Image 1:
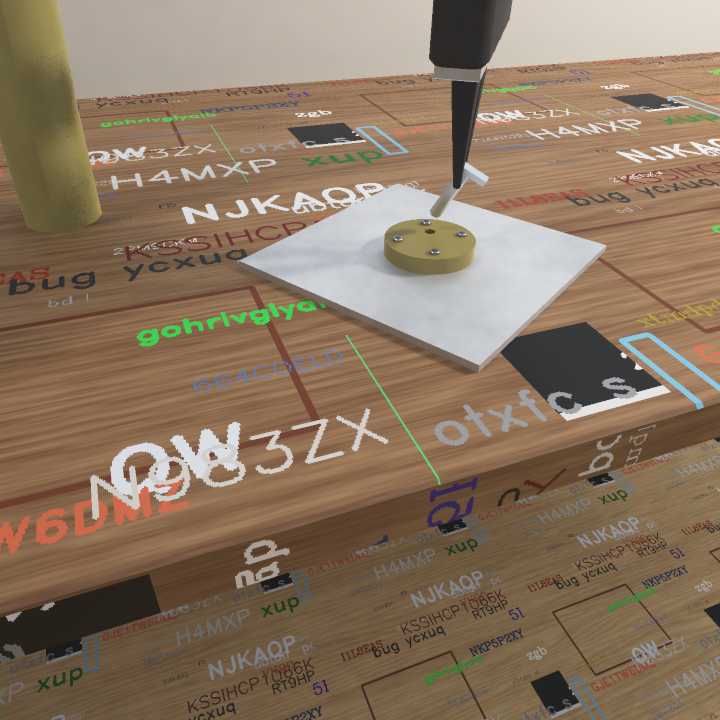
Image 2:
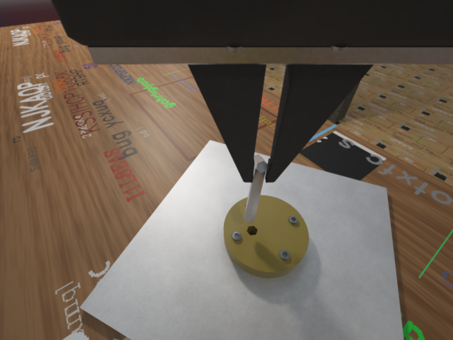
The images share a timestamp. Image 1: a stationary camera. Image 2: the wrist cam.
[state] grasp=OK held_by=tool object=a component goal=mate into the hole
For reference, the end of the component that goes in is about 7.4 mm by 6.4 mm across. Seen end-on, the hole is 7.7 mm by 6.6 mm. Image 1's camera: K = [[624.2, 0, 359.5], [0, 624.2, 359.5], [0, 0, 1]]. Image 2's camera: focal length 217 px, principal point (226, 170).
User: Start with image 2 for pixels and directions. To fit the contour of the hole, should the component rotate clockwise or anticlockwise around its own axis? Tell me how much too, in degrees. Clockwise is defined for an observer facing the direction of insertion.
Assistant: clockwise, 23°
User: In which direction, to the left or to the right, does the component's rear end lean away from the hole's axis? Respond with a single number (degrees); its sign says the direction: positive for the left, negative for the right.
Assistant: -4
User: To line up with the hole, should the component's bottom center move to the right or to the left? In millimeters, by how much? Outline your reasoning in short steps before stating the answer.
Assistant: Bottom at (248, 220), hole at (252, 230)
Gap along the axis ≈ 10.5 mm
Pushed straight in, it lands at (247, 228)
Its miss has a component of 5.0 px to the left
Scale that way ≈ 1.5 px/mm
Offset = 5.0 / 1.5 = 3.3 mm
=> right, 3.3 mm
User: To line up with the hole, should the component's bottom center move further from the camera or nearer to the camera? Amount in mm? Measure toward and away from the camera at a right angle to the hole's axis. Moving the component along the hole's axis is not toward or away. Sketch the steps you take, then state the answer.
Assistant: Image 2: bottom at (248, 220), hole at (252, 230)
Image 1: bottom at (434, 214), hole at (430, 231)
Let g be the gap along the axis, d the offset away from image 2's camera, and s the offset to the right in image 2
s ≈ -3.3 mm
In image 2 it looks 5.7 mm out along the axis: 0.49 g + 0.87 d + 0.02 s = 5.7
In image 1 it looks 10.8 mm out along the axis: 0.91 g - 0.14 d - 0.4 s = 10.8
Solving: g = 10.5 mm, d = 0.7 mm
=> nearer, 0.7 mm
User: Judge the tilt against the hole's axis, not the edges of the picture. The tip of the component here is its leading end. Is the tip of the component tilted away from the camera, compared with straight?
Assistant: No
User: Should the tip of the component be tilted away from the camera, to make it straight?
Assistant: Yes
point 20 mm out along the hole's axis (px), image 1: (432, 201)
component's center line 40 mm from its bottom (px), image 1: (469, 166)
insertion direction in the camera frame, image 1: [-0.02, 0.80, 0.60]
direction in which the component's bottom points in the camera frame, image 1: [-0.42, 0.52, 0.74]
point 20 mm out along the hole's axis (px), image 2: (254, 213)
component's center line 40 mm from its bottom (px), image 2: (261, 161)
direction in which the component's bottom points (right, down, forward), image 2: [-0.17, 0.94, 0.29]
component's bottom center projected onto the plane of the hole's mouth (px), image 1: (432, 229)
